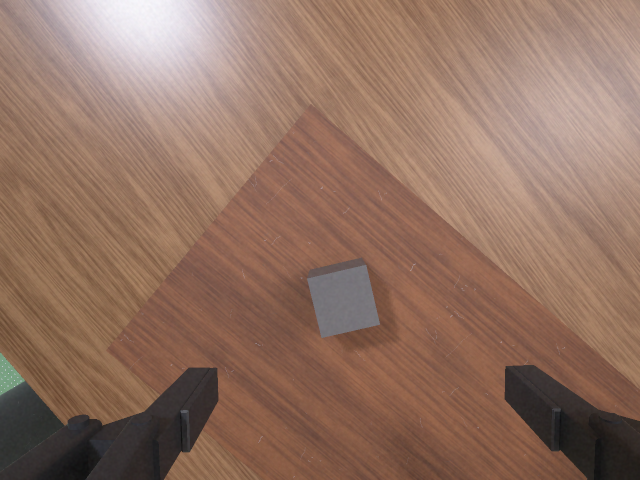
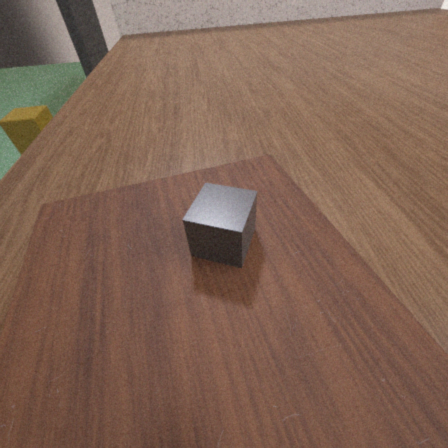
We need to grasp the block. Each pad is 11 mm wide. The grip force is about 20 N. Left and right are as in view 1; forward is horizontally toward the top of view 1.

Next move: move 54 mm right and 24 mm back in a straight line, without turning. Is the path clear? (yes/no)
yes
